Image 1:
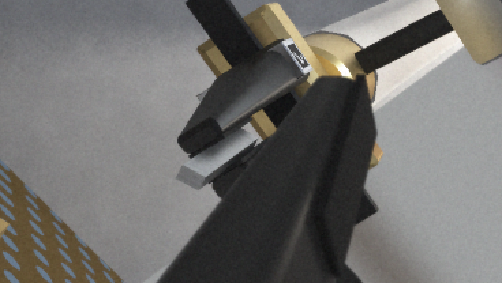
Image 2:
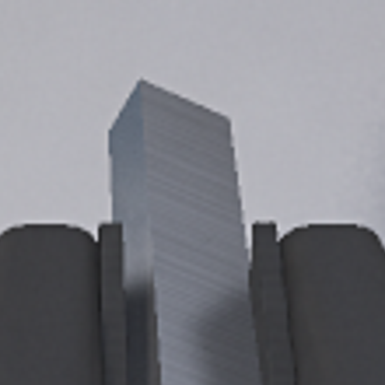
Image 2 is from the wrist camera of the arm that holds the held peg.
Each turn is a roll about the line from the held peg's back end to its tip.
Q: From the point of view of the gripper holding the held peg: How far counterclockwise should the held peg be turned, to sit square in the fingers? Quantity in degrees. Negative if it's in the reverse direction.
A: +26

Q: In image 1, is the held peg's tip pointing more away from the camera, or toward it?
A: Toward
